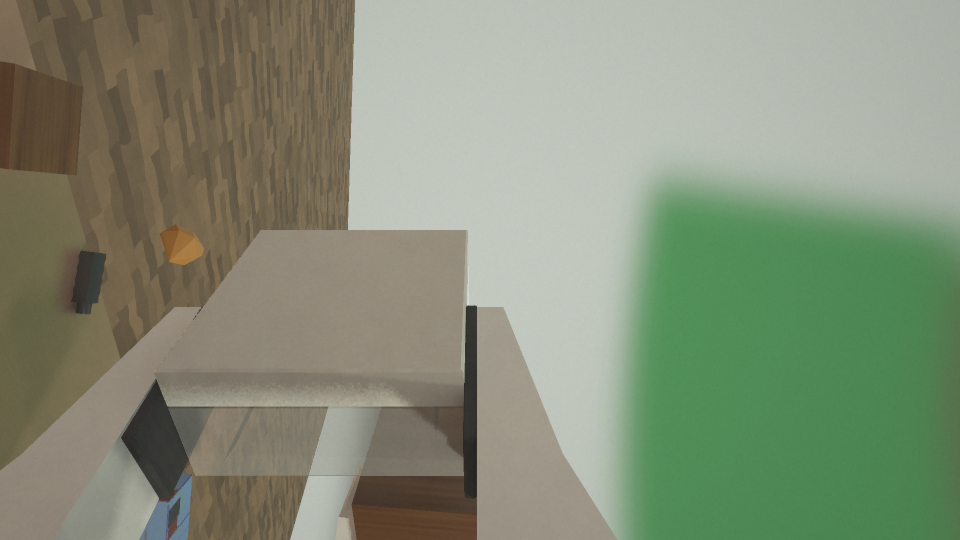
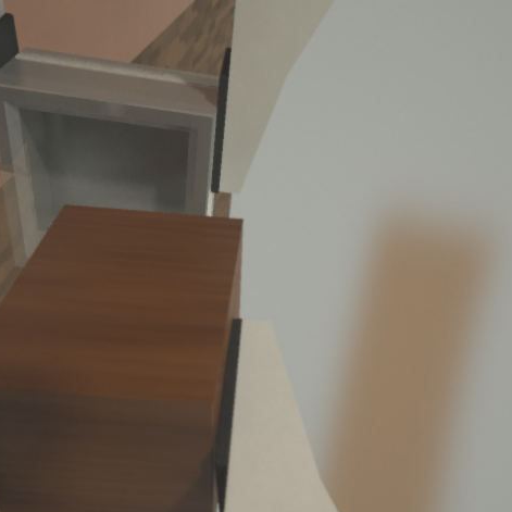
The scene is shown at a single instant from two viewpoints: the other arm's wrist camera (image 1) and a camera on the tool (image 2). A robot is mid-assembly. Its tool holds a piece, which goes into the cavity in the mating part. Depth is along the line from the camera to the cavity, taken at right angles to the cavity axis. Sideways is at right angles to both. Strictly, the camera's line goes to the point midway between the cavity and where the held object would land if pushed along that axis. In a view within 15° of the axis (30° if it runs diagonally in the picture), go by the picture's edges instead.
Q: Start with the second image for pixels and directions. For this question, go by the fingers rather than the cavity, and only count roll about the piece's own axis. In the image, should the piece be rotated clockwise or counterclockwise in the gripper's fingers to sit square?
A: counterclockwise
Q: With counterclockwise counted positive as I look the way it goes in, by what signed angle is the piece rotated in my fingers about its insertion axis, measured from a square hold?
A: -3°
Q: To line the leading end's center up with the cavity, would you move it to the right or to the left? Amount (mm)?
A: left, 16.4 mm
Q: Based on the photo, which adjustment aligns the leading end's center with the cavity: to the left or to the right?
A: left
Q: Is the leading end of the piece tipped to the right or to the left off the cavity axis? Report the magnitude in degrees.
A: right, 2°
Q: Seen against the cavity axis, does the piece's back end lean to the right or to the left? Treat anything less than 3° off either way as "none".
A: none
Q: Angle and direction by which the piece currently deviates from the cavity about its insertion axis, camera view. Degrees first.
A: 4° counterclockwise
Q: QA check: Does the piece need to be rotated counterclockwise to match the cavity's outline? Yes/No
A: No
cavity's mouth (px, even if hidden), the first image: (356, 383)
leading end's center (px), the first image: (439, 448)
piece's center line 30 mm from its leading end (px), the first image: (440, 526)
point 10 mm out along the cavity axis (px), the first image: (361, 417)
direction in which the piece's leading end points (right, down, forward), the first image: [0.03, -0.86, -0.51]
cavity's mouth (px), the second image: (105, 198)
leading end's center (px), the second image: (159, 282)
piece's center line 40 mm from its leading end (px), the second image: (105, 446)
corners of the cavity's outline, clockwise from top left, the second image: (15, 111), (187, 136), (180, 270), (33, 252)
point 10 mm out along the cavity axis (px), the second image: (94, 221)
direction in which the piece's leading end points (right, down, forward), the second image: [0.03, -0.61, 0.79]
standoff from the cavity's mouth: 23.5 mm
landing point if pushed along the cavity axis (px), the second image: (176, 220)
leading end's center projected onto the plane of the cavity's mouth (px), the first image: (435, 371)
